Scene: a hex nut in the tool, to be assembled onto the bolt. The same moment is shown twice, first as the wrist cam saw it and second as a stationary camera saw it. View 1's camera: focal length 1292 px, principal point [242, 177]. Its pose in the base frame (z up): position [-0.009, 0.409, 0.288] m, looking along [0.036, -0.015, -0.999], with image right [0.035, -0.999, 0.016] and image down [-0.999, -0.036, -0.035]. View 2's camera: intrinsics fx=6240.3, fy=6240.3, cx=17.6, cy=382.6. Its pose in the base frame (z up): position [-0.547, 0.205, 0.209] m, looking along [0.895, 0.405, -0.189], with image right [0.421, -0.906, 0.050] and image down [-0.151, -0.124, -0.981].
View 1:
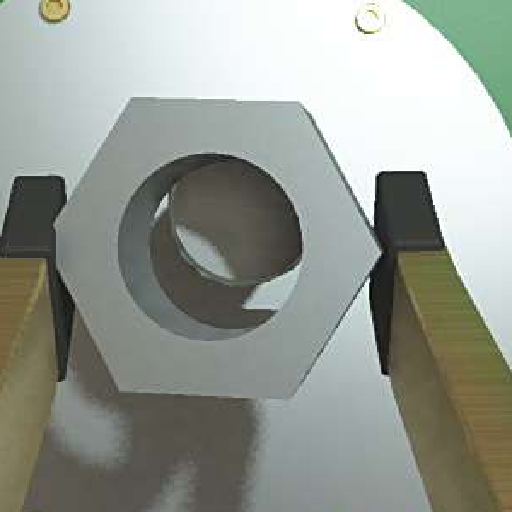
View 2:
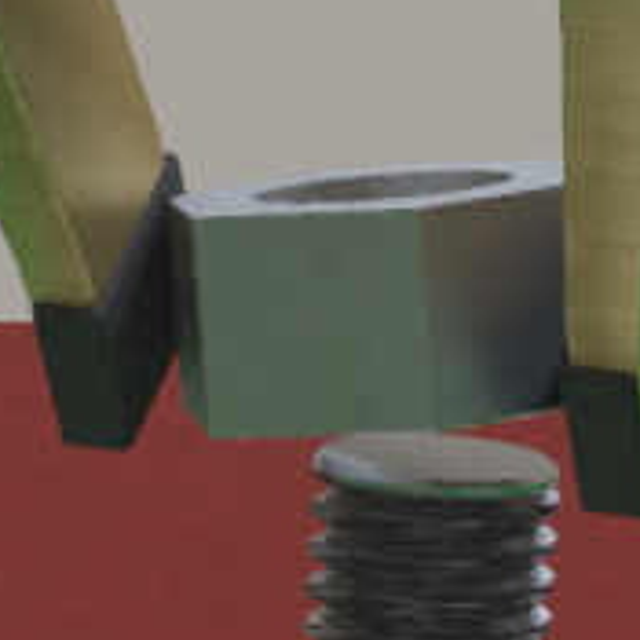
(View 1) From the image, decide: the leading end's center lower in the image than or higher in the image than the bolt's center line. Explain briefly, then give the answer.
Leading end at [231, 245], bolt at [245, 208]
Gap along the axis ≈ 5.6 mm
Pushed straight on, it lands at [231, 244]
Its miss has a component of 36.3 px down in the image
Scale that way ≈ 6.68 px/mm
Offset = 36.3 / 6.68 = 5.4 mm
Final answer: lower

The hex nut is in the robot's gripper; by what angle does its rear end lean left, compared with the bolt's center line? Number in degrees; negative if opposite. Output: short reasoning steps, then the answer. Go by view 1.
Leading end at [231, 245]
20 mm back along its center line: [209, 246]
If it were straight, that would be at [233, 247]
The difference has a component of 23.4 px left
At about 7.7 px/mm, that's 23.4 / 7.7 = 3.0 mm
Its rear end leans asin(3.0 / 20) = 9° that way, so its leading end points right
Final answer: 9
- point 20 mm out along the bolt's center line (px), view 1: [248, 206]
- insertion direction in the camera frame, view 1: [-0.02, 0.04, 1.00]
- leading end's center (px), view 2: [400, 404]
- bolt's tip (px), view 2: [437, 456]
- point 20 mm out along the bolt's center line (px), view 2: [450, 247]
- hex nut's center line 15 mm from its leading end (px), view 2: [387, 244]
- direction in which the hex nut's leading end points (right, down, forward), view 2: [0.09, 0.99, 0.12]
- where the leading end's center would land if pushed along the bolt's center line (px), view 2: [396, 463]
